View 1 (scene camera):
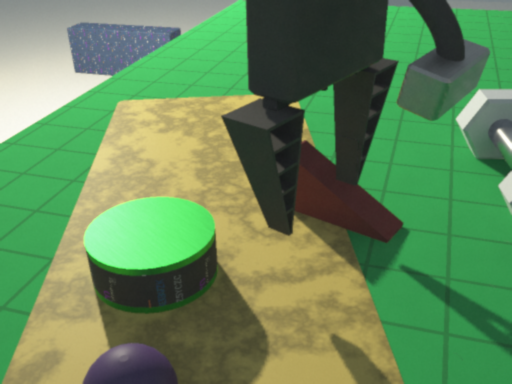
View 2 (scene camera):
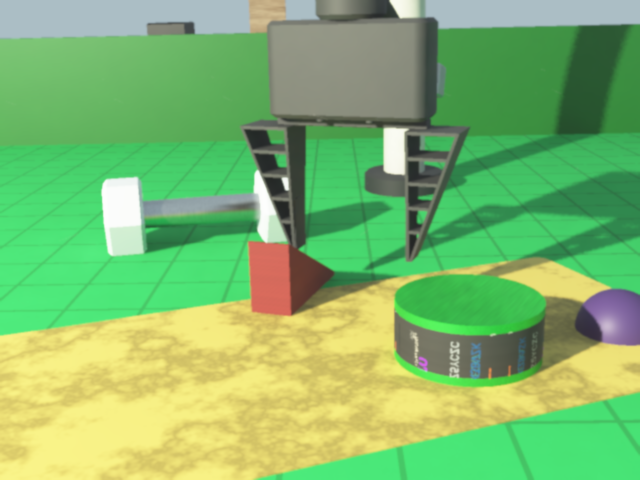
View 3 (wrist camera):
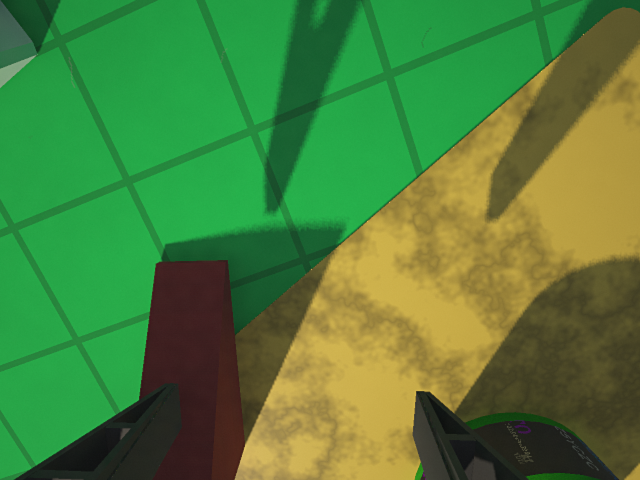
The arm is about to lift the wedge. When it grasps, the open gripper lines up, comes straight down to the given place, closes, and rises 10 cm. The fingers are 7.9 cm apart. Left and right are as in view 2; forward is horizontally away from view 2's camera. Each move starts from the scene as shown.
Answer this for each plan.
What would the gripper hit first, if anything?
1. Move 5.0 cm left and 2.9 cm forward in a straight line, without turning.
Nothing
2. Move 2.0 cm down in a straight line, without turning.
The wedge
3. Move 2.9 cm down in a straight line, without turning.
The wedge
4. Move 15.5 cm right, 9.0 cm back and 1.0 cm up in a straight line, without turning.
Nothing
